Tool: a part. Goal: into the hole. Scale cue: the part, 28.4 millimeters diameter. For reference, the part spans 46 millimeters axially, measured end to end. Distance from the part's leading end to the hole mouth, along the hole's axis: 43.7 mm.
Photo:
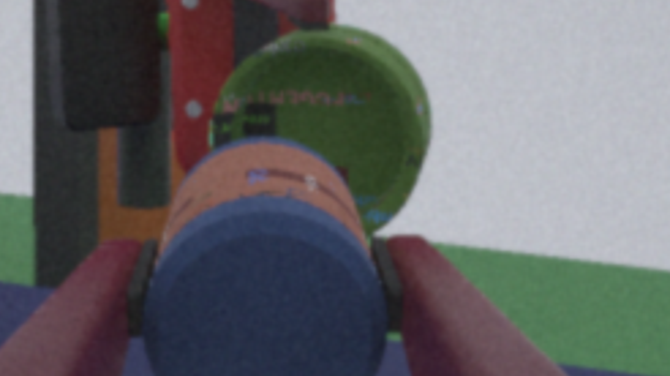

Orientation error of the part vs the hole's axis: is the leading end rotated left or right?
left
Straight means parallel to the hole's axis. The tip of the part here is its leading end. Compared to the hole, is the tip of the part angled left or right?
Left.
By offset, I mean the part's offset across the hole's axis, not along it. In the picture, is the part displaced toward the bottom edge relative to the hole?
Yes
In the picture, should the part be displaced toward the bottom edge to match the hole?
No
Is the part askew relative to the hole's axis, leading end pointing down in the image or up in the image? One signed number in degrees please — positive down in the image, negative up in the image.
+1
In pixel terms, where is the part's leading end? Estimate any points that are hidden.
(263, 225)
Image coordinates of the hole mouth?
(314, 144)
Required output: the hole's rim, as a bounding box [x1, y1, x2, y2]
[228, 57, 402, 229]
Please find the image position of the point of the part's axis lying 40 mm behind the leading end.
(264, 317)
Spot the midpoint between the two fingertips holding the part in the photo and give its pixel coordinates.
(264, 256)
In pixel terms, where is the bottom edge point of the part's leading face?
(263, 299)
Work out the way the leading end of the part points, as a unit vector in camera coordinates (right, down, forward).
[0.00, -0.30, 0.95]
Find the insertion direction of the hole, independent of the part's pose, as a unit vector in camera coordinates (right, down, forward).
[0.23, -0.32, 0.92]
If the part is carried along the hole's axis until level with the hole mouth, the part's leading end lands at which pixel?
(314, 159)
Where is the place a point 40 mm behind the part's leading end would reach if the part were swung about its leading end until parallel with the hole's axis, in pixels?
(189, 320)
